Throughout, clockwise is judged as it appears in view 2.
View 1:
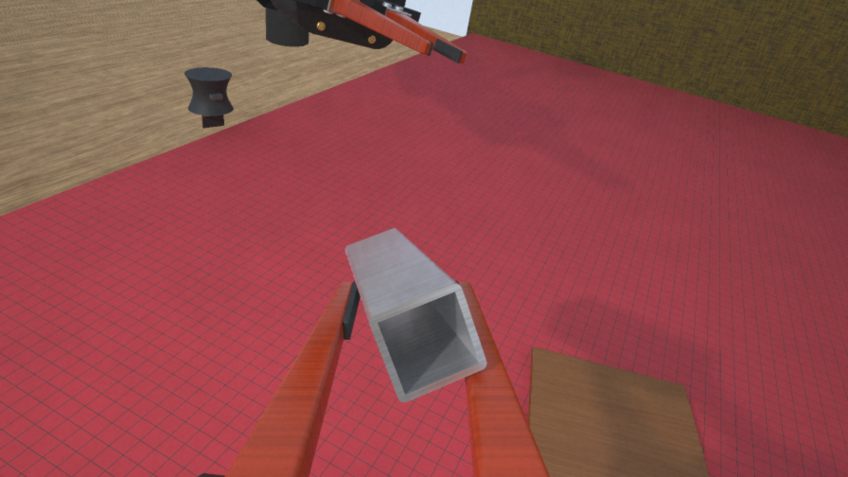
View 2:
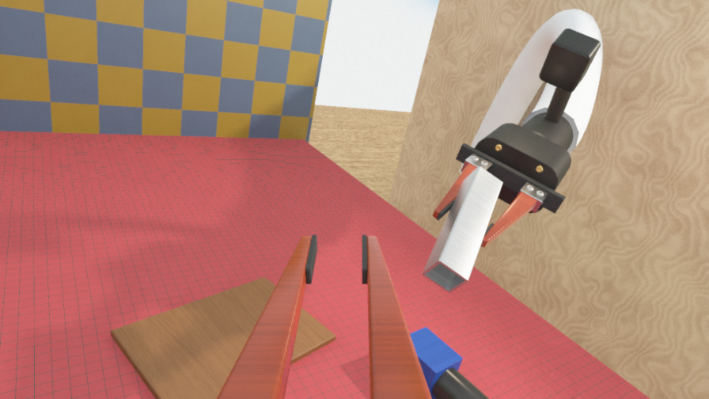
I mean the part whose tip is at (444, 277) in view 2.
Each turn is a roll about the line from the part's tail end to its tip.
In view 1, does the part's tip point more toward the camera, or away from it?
Away
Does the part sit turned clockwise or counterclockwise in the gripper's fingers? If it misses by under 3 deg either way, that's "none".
Clockwise
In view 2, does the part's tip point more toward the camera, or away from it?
Toward
